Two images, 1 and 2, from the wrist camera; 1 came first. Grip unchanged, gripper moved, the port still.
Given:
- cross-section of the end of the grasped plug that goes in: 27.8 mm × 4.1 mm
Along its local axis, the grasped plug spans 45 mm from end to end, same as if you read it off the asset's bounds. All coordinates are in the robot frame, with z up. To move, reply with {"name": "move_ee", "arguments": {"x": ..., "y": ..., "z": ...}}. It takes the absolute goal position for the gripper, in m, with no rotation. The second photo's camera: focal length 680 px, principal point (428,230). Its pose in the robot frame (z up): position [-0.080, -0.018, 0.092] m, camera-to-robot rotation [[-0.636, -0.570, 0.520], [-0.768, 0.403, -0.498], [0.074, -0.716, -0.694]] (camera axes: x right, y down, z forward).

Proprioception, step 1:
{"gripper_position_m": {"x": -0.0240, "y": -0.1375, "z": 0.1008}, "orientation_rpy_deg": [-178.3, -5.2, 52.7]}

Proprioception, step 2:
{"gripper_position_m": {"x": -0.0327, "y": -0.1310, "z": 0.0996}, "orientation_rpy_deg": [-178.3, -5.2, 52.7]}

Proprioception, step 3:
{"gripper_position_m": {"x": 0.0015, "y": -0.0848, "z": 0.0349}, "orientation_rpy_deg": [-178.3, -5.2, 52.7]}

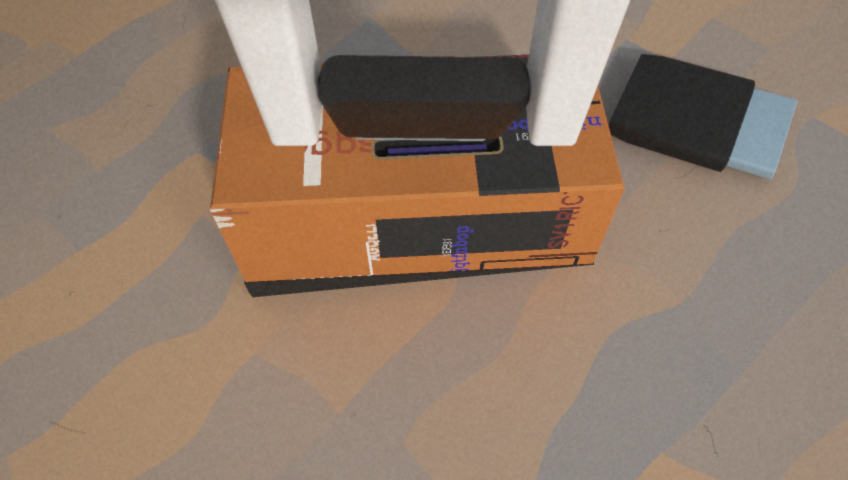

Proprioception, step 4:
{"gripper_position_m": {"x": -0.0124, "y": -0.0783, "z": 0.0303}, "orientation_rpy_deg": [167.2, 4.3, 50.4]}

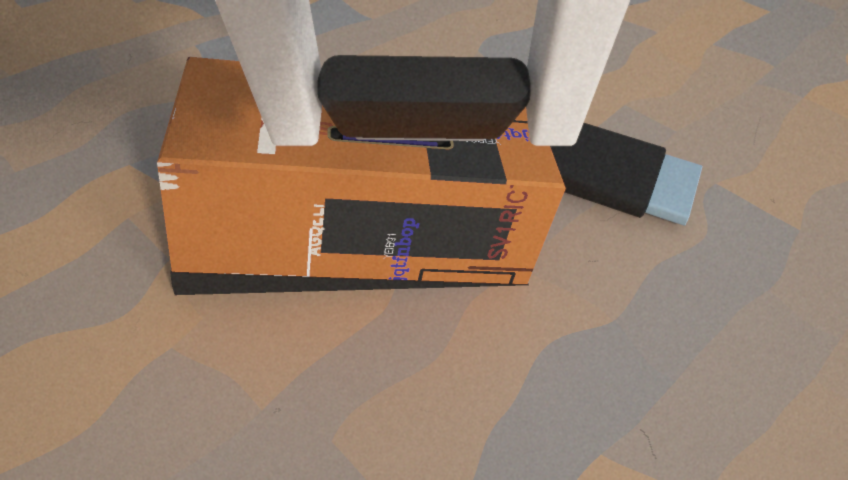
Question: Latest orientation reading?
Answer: [167.2, 4.3, 50.4]
